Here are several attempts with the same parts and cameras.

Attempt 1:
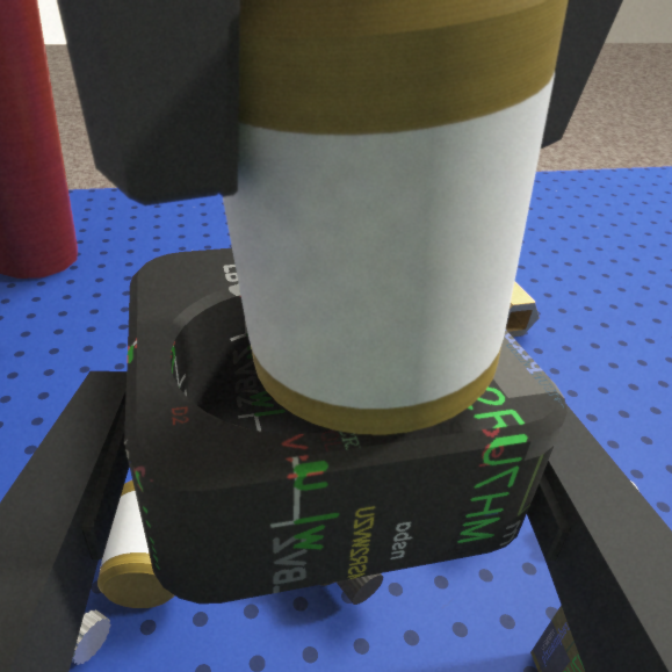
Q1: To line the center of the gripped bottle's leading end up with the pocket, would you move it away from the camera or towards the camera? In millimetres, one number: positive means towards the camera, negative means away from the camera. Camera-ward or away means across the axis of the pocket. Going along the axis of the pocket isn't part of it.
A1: -4.0
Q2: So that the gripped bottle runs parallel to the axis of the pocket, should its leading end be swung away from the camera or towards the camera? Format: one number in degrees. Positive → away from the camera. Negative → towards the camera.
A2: -5.4
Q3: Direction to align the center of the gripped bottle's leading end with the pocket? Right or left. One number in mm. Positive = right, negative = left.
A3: -9.2
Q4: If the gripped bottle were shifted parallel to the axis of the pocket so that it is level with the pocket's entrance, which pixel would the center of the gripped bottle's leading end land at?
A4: [371, 368]
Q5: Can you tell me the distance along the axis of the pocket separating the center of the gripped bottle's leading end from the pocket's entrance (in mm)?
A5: 1.6 mm

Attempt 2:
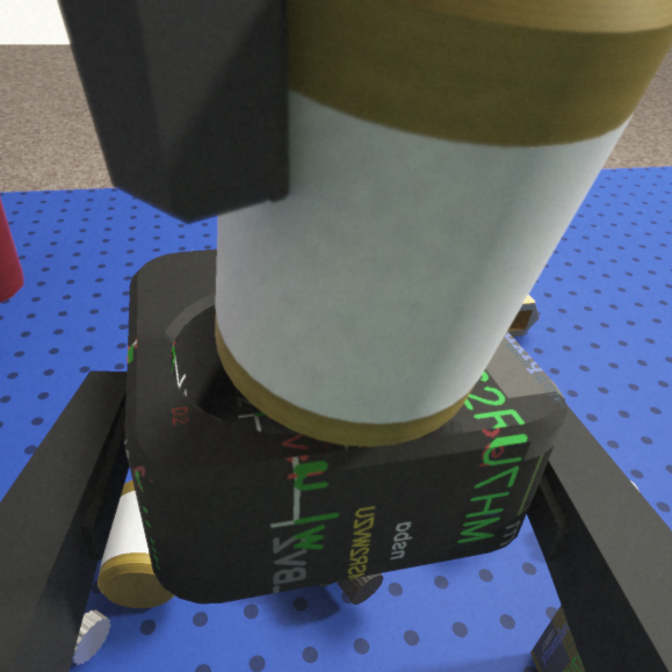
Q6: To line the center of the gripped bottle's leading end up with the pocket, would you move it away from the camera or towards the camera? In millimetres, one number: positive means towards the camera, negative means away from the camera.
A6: -7.9
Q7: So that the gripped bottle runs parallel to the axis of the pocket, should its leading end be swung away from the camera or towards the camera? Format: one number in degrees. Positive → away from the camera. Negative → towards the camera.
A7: -11.7
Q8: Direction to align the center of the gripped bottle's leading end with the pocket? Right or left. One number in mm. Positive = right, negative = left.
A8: -5.5
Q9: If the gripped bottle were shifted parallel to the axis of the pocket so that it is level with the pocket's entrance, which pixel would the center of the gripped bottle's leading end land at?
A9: [339, 387]
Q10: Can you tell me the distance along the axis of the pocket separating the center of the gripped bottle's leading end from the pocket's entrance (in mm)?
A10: 5.1 mm

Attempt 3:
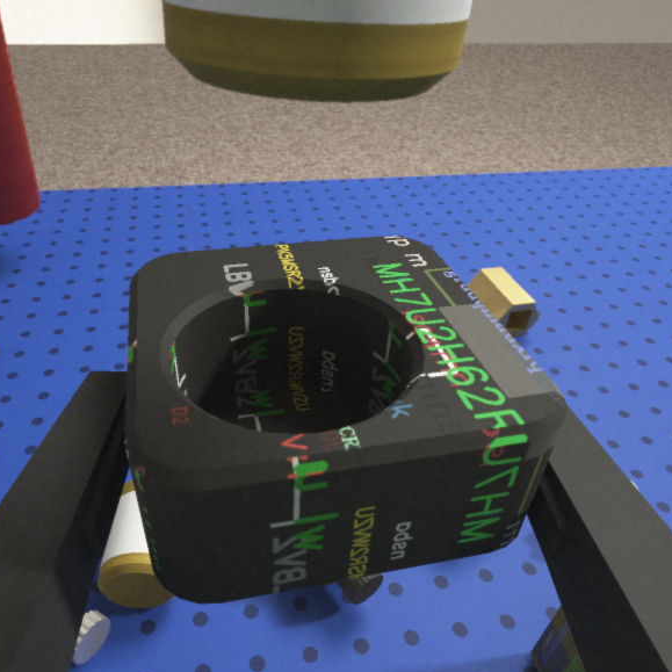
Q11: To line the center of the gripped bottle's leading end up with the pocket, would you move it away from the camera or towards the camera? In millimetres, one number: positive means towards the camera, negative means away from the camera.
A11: 2.0
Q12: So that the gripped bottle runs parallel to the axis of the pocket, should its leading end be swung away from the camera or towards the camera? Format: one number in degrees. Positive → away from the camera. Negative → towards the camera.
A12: 0.9
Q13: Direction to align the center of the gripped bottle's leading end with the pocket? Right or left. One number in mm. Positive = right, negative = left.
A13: -1.2
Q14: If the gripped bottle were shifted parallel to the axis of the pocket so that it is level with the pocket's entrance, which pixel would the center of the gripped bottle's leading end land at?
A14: [302, 332]
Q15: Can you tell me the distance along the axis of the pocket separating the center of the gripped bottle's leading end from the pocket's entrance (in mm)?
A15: 28.4 mm

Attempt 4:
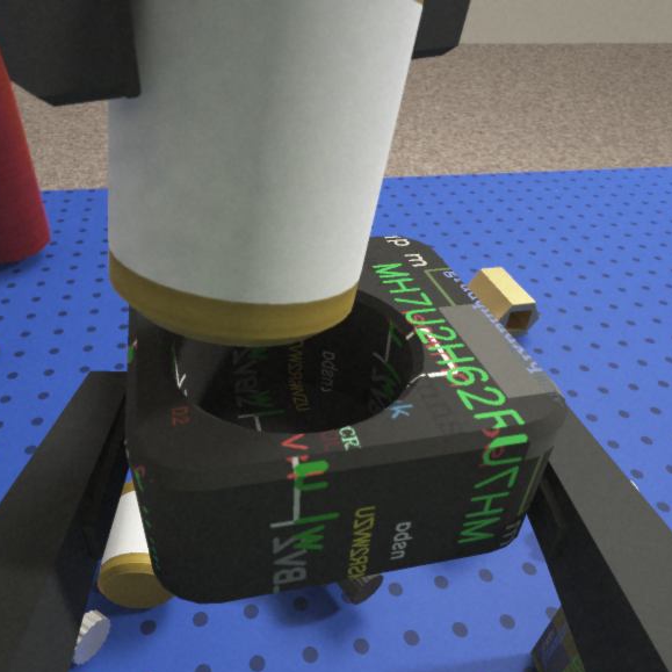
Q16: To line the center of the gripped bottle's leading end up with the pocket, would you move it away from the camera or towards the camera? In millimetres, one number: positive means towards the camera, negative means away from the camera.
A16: -1.1
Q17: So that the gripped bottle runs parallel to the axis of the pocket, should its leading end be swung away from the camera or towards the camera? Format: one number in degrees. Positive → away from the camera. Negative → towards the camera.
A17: 6.1
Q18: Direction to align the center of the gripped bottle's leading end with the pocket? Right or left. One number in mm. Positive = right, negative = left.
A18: 6.6
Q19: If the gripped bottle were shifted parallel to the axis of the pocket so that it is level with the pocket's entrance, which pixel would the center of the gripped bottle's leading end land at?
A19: [235, 348]
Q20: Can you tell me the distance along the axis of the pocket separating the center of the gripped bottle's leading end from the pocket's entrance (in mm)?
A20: 7.0 mm

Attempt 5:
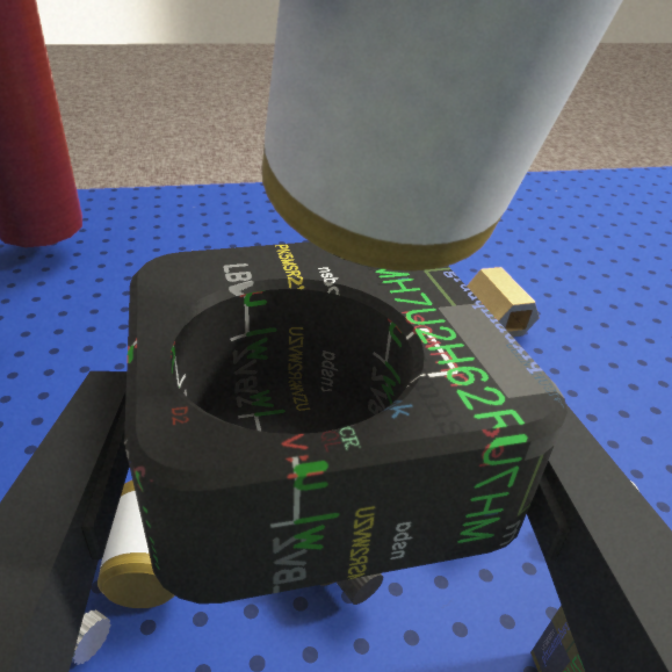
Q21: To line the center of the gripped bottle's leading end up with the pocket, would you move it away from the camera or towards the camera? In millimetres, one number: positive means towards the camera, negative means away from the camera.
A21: 6.7
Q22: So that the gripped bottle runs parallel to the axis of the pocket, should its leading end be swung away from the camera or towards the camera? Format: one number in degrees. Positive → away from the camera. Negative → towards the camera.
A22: -17.1
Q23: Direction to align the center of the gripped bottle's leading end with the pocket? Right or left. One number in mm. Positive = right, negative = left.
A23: -8.4
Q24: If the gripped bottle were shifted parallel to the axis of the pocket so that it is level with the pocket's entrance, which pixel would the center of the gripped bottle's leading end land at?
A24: [363, 315]
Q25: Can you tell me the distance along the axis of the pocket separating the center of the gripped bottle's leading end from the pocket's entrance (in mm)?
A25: 15.4 mm

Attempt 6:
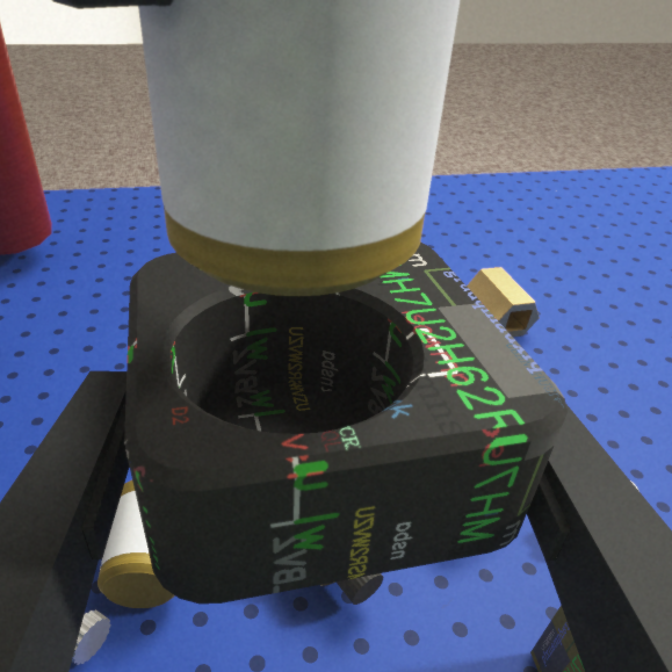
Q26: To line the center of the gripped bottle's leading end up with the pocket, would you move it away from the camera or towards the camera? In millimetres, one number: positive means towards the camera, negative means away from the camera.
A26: 0.0
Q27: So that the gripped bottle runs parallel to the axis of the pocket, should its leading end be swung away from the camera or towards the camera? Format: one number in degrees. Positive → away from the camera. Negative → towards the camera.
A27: 0.0
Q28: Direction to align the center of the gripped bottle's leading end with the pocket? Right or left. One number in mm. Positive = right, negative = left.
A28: 0.0
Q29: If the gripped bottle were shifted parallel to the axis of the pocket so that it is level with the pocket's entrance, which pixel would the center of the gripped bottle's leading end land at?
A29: [292, 342]
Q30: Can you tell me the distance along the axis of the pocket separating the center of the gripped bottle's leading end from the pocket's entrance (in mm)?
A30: 12.7 mm

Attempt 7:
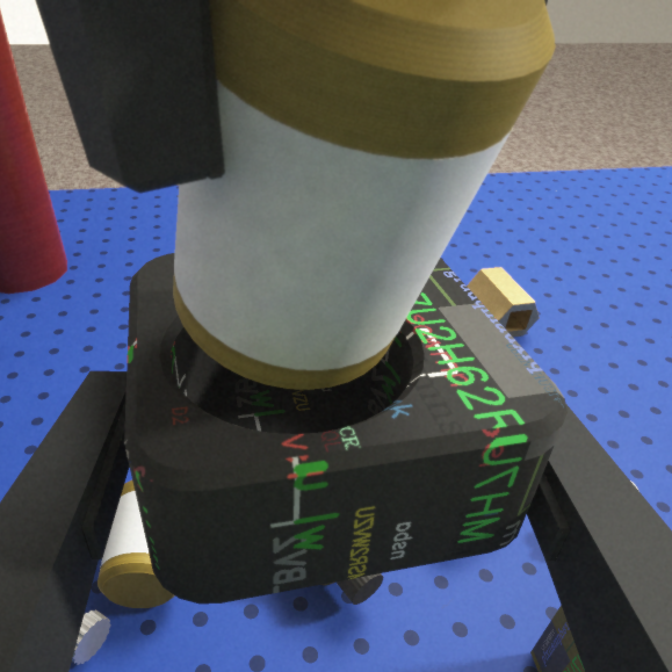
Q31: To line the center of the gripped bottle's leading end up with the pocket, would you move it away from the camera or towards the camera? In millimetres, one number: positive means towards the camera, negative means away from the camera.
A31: 1.9
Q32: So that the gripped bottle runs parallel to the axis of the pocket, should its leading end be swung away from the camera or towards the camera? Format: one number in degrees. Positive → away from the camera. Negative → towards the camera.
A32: -16.1
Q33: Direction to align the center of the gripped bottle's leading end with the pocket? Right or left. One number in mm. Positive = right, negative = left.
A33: 1.0
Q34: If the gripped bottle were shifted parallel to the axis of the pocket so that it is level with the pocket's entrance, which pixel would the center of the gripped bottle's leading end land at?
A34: [284, 333]
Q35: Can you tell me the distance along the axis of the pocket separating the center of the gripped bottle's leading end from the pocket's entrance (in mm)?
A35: 3.8 mm

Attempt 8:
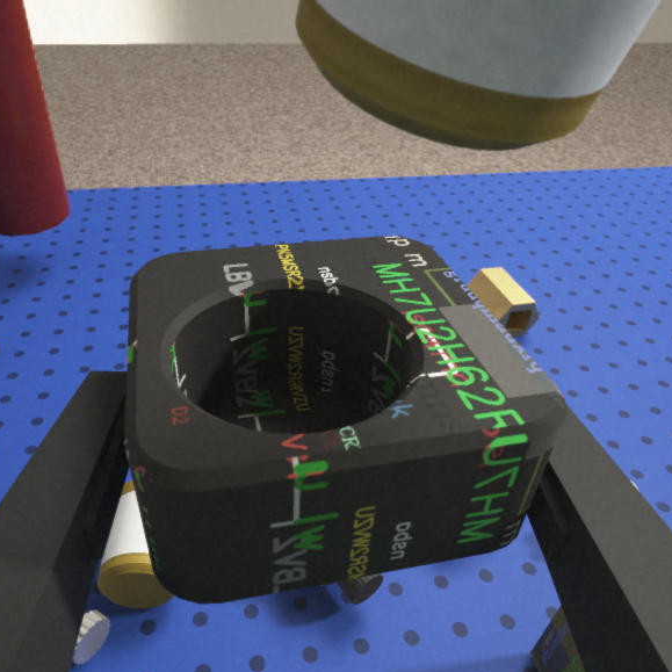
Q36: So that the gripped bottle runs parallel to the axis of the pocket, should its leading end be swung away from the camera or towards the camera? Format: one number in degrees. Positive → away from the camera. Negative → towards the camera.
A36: -13.2
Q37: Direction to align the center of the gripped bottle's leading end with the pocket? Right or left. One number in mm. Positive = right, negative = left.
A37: -11.9
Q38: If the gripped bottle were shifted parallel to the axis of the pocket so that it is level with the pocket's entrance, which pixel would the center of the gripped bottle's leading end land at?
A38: [393, 344]
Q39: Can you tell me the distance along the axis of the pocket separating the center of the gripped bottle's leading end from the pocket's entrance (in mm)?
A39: 28.7 mm
